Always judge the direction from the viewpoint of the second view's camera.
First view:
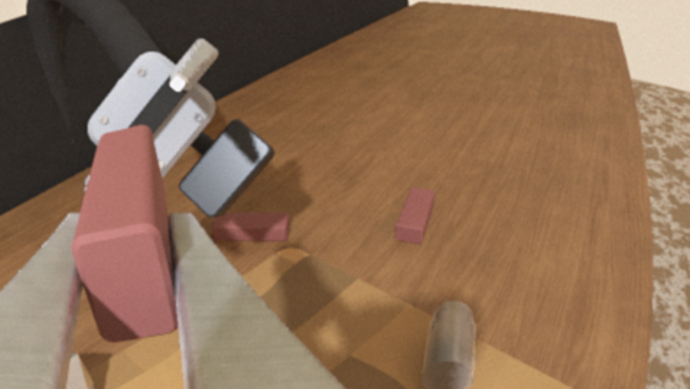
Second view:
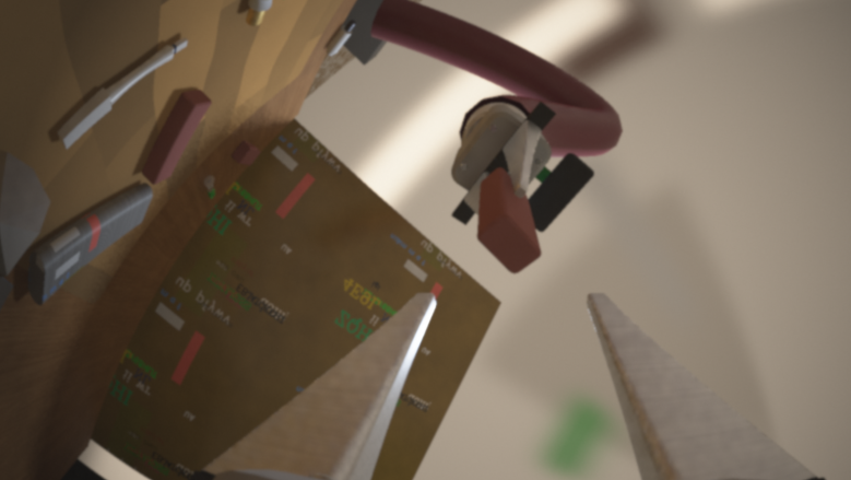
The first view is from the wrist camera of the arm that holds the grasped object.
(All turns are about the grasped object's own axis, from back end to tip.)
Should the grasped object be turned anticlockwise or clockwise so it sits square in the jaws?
anticlockwise
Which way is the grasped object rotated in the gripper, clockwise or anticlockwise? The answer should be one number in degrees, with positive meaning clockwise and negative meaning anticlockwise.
+13
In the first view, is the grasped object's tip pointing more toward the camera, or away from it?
away
